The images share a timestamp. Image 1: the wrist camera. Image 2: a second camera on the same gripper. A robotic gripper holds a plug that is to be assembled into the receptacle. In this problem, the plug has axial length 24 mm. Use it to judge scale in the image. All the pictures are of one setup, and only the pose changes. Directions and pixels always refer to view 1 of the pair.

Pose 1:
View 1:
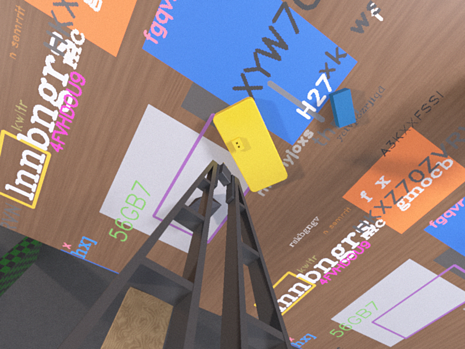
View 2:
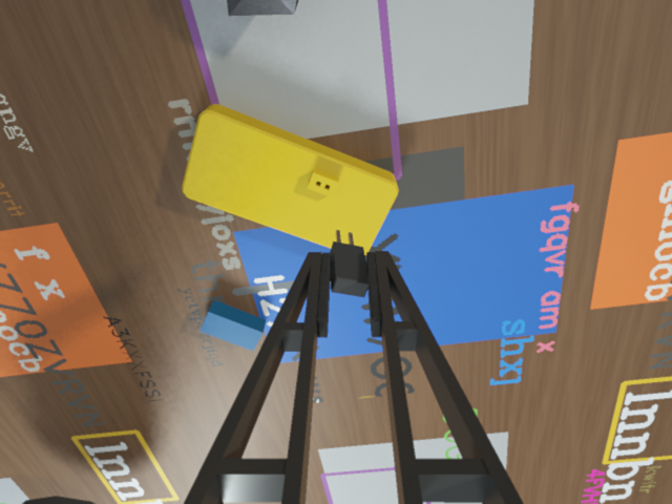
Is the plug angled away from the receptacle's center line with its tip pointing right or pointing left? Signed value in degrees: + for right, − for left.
0
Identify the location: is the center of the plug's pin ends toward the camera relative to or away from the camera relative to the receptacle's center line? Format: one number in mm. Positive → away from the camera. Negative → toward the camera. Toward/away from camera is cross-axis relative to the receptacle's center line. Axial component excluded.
-1.5
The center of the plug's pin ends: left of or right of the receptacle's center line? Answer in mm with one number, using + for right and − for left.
-8.3
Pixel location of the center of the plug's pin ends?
(225, 165)
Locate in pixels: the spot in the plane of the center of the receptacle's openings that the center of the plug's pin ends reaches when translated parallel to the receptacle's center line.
(227, 142)

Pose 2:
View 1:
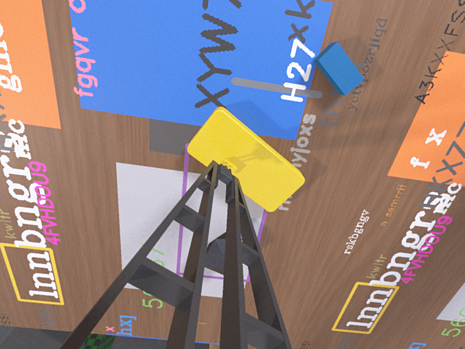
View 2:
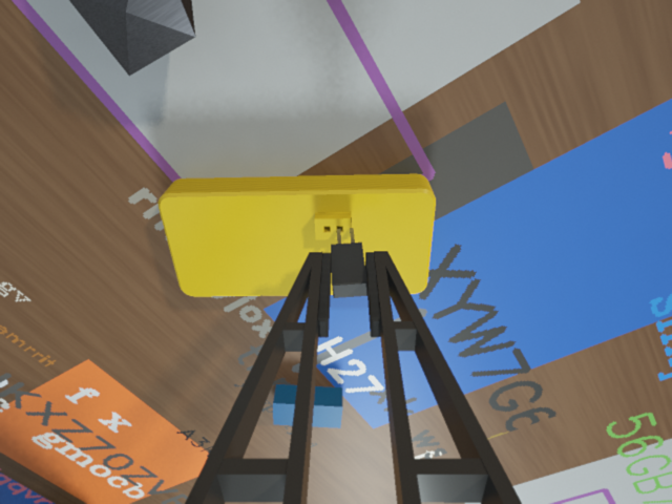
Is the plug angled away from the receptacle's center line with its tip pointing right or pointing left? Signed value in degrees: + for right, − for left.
-2
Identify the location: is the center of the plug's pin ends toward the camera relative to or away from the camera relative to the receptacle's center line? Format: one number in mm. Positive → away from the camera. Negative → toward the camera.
-1.9
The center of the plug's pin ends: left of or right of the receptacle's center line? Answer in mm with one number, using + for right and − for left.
-2.6
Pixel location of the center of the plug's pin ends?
(223, 165)
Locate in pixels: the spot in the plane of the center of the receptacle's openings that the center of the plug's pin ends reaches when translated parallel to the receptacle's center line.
(223, 165)

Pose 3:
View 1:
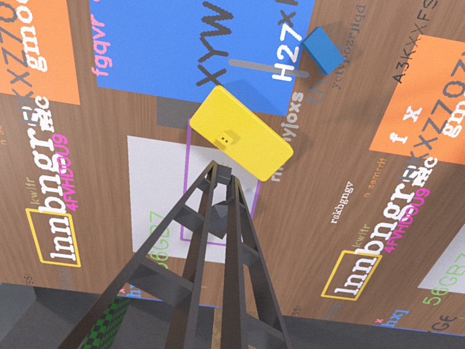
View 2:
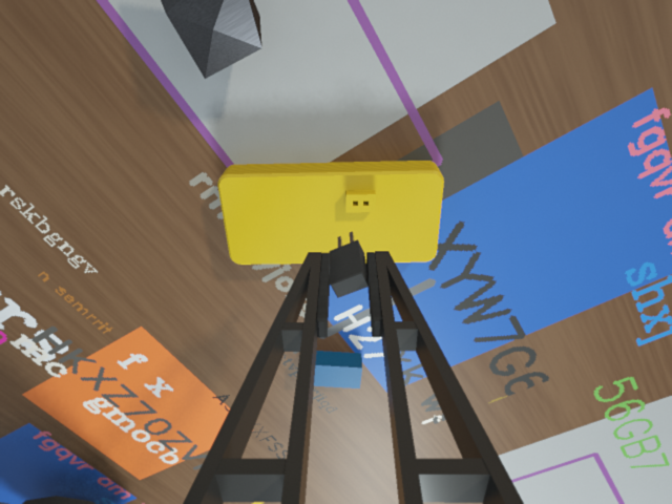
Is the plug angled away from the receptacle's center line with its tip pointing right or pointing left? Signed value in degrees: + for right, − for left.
2
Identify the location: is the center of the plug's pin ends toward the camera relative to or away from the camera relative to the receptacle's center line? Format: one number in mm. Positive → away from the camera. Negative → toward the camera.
5.4
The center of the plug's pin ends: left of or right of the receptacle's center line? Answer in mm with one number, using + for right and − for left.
2.6
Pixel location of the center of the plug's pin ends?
(225, 163)
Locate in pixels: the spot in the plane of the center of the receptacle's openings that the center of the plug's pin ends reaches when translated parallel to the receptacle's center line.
(227, 147)
